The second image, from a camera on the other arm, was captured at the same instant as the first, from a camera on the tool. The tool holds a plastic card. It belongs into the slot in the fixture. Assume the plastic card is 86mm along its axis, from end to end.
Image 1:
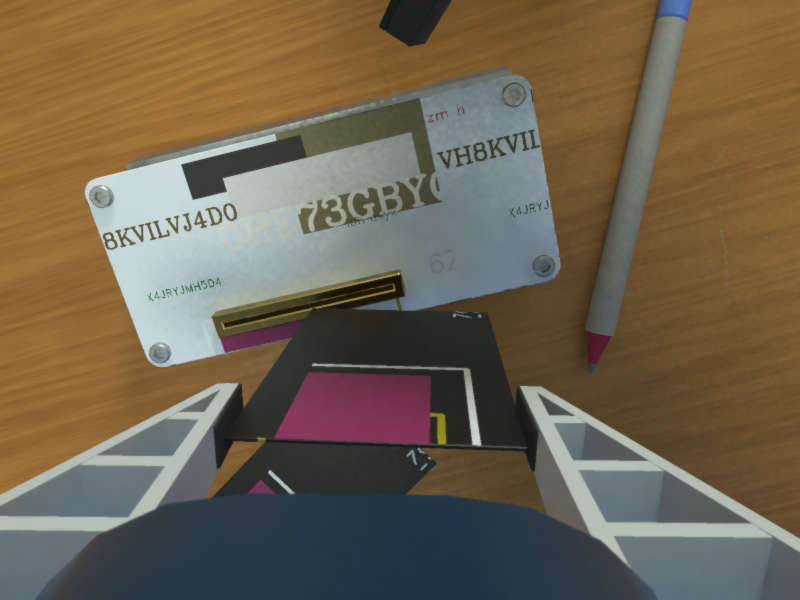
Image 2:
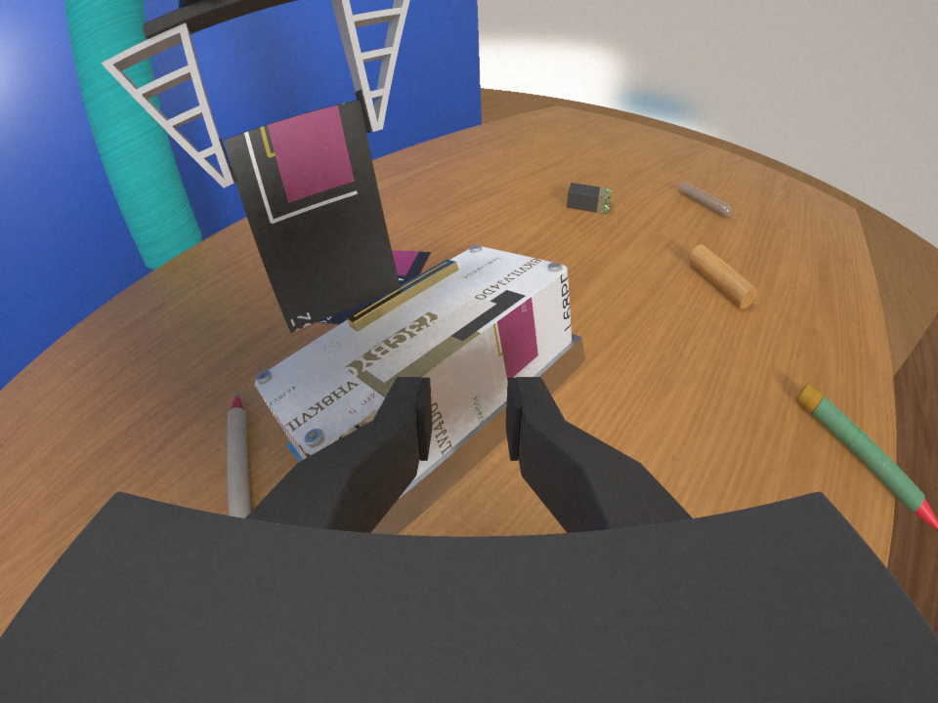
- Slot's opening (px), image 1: (307, 306)
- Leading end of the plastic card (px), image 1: (399, 311)
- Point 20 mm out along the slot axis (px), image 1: (297, 328)
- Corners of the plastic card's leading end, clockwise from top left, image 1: (317, 308), (483, 312), (482, 315), (317, 310)
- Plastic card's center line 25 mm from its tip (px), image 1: (394, 336)
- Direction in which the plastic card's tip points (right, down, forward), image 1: [0.05, -0.26, 0.97]
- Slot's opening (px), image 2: (404, 287)
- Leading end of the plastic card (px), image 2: (346, 309)
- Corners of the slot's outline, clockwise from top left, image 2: (356, 315), (445, 262), (447, 263), (357, 316)
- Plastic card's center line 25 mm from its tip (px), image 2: (330, 259)
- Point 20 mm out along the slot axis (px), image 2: (392, 248)
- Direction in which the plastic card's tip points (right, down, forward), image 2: [0.13, 0.79, 0.60]
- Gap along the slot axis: 1 mm
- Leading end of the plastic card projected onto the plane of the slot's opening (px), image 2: (347, 312)
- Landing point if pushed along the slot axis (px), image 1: (399, 310)
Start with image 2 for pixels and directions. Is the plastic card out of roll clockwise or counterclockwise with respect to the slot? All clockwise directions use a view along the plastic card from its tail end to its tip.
Clockwise
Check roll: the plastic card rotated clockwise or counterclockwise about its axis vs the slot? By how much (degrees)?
14 degrees clockwise
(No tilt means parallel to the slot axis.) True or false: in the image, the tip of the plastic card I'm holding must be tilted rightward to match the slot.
True
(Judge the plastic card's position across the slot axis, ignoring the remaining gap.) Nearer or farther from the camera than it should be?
nearer
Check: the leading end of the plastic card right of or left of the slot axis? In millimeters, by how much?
28 mm left
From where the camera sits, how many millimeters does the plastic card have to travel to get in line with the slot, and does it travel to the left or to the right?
28 mm, to the right
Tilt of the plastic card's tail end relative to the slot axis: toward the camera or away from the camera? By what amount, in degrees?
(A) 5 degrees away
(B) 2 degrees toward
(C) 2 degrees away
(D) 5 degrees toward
B
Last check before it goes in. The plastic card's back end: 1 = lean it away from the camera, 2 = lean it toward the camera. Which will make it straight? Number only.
1
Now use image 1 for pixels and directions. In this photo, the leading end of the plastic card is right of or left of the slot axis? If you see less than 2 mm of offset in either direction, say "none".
Right
